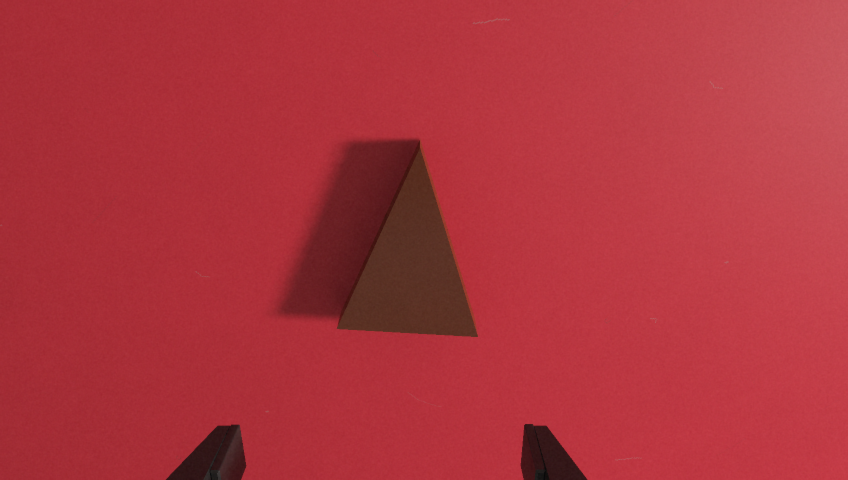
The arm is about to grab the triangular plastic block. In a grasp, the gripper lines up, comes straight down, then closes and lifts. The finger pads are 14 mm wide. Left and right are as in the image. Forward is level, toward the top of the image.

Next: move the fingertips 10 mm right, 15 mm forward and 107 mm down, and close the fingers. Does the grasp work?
Yes.

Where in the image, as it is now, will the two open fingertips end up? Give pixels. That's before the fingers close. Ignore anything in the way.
[336, 235] and [505, 235]

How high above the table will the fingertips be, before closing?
4 mm

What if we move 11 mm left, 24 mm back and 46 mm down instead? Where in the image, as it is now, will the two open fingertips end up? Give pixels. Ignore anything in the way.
[259, 401] and [464, 401]

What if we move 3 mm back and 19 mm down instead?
[263, 406] and [510, 406]

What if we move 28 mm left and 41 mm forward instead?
[102, 310] and [415, 309]

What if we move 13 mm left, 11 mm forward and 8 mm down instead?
[200, 391] and [472, 391]
